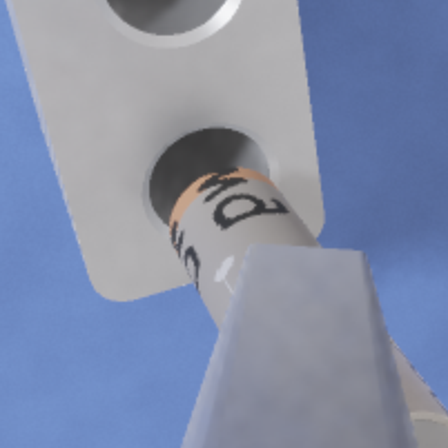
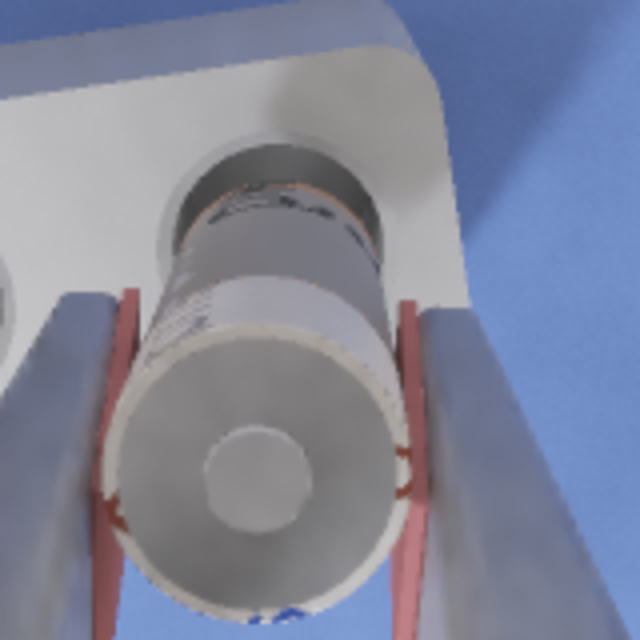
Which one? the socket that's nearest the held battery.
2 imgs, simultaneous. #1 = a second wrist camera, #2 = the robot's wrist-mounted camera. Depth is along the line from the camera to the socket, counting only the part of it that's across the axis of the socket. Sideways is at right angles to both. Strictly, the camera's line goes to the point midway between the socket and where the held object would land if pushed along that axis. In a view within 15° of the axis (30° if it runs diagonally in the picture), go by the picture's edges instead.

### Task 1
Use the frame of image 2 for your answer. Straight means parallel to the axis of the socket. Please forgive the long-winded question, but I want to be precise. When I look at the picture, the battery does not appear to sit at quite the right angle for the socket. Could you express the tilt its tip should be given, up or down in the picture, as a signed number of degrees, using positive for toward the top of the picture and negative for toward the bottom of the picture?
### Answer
+2°
